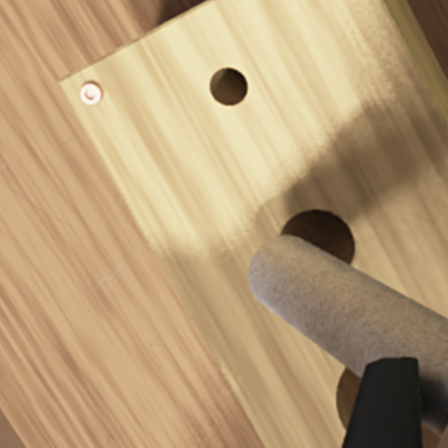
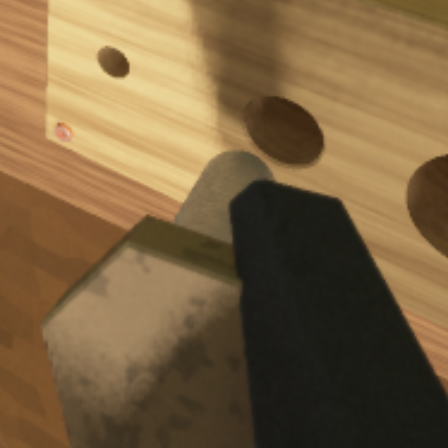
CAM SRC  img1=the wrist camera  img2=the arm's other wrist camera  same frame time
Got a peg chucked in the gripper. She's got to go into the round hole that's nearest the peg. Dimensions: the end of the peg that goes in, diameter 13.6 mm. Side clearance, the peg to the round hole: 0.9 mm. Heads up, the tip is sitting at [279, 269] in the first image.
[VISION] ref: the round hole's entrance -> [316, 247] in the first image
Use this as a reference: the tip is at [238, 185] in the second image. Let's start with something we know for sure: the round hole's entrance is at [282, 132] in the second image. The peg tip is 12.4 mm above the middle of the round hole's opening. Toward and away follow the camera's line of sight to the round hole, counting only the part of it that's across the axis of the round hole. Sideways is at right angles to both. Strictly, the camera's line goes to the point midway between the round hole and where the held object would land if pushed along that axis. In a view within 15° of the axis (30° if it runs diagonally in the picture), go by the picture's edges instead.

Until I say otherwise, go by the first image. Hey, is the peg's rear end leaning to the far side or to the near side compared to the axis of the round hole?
near side
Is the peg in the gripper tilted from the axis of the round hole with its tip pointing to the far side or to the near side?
far side
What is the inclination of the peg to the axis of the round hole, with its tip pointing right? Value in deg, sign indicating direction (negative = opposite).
-29
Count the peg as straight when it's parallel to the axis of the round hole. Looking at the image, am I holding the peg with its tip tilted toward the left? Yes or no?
Yes
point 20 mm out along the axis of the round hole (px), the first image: [302, 287]
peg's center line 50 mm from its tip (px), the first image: [427, 364]
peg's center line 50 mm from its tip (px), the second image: [202, 272]
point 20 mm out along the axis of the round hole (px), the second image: [238, 200]
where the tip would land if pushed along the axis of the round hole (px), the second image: [264, 145]
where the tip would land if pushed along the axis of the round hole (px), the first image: [289, 245]
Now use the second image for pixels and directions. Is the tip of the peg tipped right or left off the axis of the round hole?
left
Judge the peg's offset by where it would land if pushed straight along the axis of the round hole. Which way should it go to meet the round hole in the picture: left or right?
Right
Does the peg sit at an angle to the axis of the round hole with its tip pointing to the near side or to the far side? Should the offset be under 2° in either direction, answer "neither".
far side
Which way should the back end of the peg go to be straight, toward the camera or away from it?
Away from the camera, by 34°.
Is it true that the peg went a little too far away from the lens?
Yes
